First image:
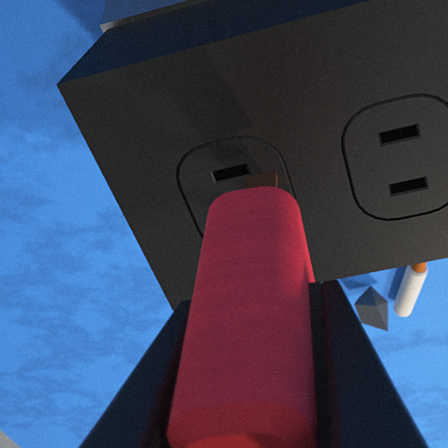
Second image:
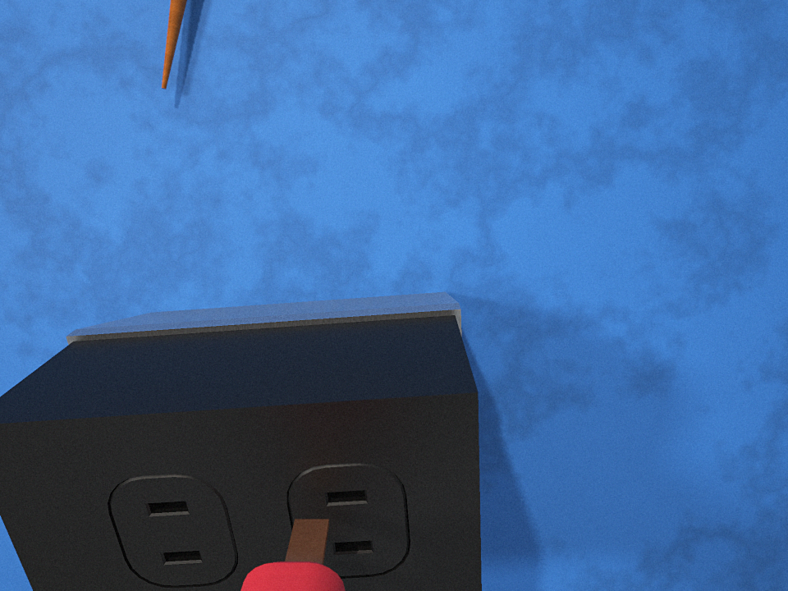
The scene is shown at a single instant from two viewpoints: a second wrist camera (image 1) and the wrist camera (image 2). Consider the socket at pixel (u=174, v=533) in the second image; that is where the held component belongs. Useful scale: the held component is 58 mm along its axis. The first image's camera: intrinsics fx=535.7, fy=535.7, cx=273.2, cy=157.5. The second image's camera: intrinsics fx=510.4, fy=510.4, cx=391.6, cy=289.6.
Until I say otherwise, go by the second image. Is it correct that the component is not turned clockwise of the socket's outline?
No
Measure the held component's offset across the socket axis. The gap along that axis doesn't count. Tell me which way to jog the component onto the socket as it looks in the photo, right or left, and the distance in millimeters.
Left, 26 millimeters
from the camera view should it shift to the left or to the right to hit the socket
to the left
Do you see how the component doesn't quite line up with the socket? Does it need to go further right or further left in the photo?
It needs to go further left.
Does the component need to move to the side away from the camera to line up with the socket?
Yes
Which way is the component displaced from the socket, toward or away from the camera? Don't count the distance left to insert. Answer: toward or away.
toward
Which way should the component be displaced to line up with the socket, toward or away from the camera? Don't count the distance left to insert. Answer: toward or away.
away
